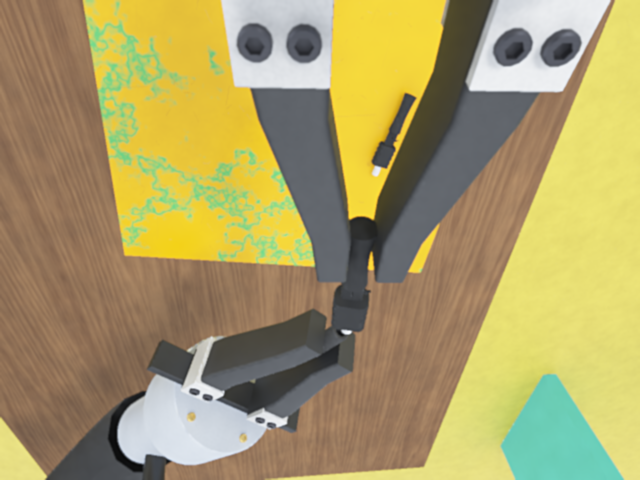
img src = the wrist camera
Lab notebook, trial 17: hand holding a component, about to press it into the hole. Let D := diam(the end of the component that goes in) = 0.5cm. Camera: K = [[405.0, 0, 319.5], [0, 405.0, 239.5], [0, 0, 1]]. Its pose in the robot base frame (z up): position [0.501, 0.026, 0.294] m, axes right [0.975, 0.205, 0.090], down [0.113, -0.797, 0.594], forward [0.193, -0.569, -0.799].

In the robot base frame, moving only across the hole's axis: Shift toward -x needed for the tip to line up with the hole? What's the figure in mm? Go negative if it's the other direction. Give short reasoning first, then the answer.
Move toward the bottom of the picture ≈ -0.8 mm, along [0.57, -0.42, 0.71]
Move further from the camera ≈ -0.9 mm, along [0.74, -0.12, -0.66]
x: -0.8 × 0.57 + -0.9 × 0.74 = -1.1 mm
Answer: 1.1
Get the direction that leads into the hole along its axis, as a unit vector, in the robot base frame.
[-0.37, -0.90, -0.24]
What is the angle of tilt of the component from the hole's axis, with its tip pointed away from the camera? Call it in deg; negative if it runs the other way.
27
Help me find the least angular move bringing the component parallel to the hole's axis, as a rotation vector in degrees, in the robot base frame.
[0, 9, -32]
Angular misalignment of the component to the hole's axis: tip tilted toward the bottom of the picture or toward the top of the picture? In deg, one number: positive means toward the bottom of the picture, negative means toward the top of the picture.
20
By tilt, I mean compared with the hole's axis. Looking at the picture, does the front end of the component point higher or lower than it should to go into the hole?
lower
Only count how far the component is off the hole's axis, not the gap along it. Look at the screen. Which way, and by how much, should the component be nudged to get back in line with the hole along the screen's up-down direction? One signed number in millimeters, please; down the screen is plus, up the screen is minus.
-0.8 mm
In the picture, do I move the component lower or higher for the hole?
Move it higher in the picture.
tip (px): [346, 329]
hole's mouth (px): [340, 330]
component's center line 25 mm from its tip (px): [351, 300]
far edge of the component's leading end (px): [350, 325]
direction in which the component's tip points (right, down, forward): [-0.02, 0.63, 0.78]
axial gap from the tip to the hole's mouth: 2.8 mm
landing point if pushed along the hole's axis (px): [342, 331]
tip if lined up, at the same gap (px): [344, 328]
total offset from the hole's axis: 1.2 mm
